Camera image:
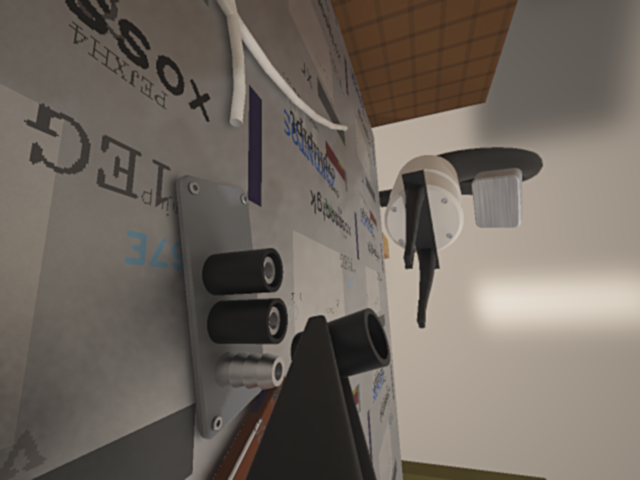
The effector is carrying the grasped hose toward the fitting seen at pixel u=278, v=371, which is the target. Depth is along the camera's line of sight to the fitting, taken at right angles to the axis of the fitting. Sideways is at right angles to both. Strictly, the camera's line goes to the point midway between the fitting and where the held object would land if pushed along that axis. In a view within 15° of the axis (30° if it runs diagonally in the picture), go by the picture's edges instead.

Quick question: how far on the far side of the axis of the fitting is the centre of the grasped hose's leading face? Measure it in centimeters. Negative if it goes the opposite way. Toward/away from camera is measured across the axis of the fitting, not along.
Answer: -1.49
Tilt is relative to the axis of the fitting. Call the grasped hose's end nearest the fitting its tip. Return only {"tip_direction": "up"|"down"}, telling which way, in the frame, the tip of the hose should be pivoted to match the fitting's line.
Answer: {"tip_direction": "up"}
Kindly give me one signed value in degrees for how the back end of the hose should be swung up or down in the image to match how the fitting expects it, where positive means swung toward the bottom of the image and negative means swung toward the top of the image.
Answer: +15°
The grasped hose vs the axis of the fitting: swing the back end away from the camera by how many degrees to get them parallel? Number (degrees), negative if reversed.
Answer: 11
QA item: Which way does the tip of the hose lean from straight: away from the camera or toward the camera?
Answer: The tip leans 11° away from the camera.
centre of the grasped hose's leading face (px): (305, 358)
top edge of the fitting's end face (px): (279, 356)
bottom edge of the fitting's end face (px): (277, 386)
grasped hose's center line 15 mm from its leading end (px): (343, 346)
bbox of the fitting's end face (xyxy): [272, 356, 284, 386]
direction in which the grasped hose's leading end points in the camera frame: [-0.85, 0.40, 0.35]
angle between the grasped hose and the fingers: 87°
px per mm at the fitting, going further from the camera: 1.1
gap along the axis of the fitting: 1.78 cm
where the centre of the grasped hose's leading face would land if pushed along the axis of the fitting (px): (260, 357)
